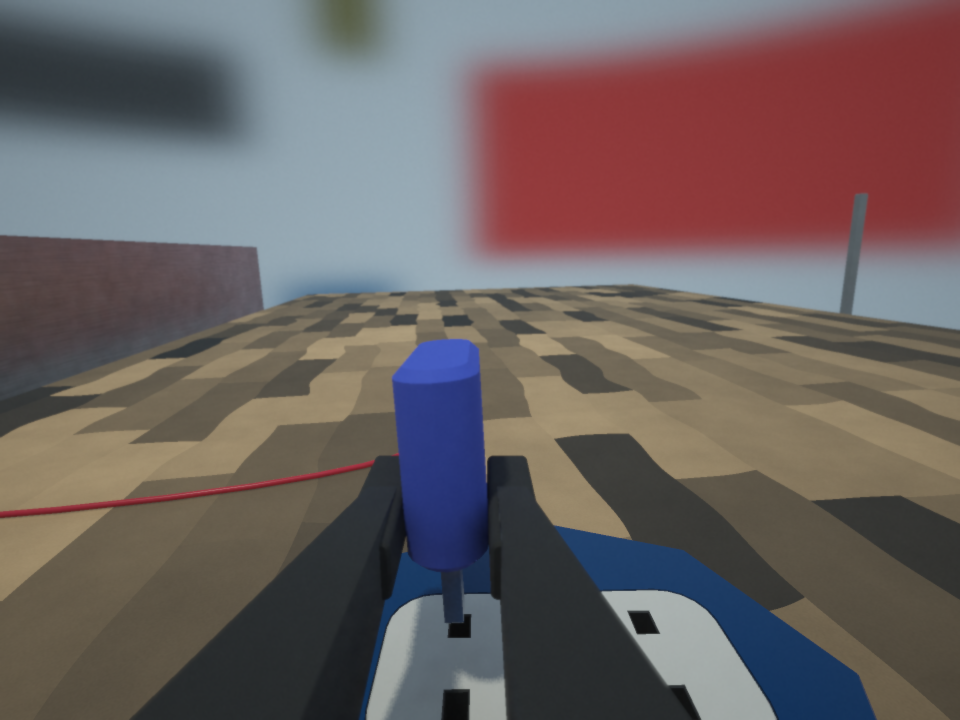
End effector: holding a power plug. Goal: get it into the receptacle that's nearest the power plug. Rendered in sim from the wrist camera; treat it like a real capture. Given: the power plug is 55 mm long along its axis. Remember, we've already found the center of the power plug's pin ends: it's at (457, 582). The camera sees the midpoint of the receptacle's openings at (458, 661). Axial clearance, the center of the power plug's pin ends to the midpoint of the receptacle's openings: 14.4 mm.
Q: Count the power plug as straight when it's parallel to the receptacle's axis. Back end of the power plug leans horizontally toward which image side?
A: Left
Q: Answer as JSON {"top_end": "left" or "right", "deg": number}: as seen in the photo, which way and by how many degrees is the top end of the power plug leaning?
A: {"top_end": "left", "deg": 2}
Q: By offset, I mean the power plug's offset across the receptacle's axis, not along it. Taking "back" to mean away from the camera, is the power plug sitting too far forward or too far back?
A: too far back
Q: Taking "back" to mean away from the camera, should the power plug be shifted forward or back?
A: forward
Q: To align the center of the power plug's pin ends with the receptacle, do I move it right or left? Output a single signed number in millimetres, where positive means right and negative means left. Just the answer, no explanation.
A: -0.5
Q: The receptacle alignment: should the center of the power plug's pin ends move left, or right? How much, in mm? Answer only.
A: 0.5 mm left
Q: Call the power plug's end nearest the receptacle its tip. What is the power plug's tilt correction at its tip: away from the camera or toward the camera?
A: The tip needs 2° away from the camera.
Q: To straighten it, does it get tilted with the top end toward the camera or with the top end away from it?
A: Top toward
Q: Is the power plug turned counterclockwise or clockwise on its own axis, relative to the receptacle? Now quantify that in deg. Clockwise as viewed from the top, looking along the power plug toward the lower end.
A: 0 degrees
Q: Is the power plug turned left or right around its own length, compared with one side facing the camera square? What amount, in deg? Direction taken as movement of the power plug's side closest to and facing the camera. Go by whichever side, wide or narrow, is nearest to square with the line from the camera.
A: 5 degrees left
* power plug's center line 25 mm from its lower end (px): (450, 483)
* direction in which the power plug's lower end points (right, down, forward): [0.06, 0.98, 0.17]
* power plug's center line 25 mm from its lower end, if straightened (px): (453, 484)
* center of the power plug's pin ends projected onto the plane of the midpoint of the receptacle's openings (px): (459, 634)
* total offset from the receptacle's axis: 8.1 mm
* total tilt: 3 degrees
